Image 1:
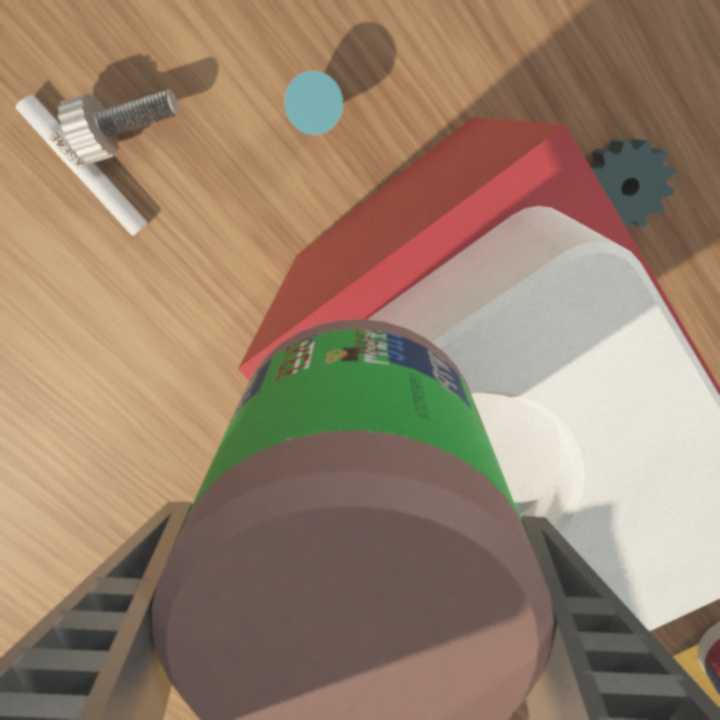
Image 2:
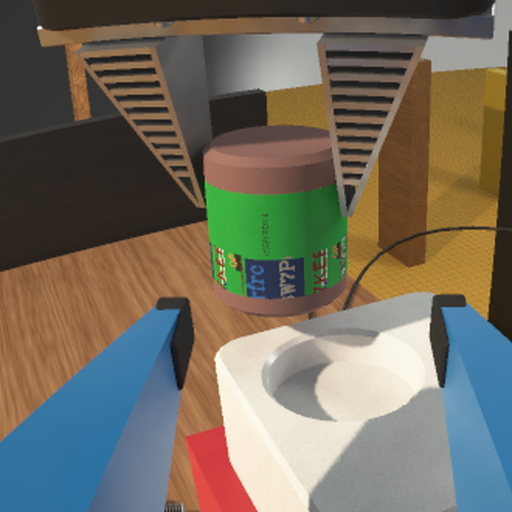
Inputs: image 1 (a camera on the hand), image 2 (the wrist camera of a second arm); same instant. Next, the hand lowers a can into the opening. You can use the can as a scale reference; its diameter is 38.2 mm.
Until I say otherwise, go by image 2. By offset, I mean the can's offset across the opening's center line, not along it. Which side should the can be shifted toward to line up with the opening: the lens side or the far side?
the lens side
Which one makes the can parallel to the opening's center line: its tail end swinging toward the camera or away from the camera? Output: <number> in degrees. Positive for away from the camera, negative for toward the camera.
-1
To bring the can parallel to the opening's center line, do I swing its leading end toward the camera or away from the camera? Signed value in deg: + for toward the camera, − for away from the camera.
-1
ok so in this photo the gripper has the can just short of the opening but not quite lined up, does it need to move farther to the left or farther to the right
farther to the right
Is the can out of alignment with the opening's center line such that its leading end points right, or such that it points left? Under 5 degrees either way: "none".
none
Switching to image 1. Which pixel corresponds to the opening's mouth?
(472, 488)
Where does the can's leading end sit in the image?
(357, 425)
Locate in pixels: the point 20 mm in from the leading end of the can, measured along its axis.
(355, 500)
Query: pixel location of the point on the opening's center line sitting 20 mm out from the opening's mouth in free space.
(492, 563)
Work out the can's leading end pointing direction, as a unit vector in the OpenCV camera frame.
[0.01, -0.37, 0.93]
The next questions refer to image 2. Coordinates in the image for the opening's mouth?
(343, 370)
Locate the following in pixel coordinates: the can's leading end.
(280, 288)
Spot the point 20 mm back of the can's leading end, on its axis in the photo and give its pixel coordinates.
(277, 223)
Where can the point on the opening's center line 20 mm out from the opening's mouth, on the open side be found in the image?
(341, 304)
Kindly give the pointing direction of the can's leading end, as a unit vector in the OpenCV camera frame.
[0.00, 0.87, 0.50]
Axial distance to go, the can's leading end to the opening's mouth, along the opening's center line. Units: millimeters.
11.6 mm
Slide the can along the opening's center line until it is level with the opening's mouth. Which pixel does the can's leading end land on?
(282, 323)
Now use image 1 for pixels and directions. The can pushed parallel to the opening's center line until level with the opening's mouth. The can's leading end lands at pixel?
(359, 392)
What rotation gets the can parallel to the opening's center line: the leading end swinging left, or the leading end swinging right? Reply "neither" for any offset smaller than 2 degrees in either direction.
neither
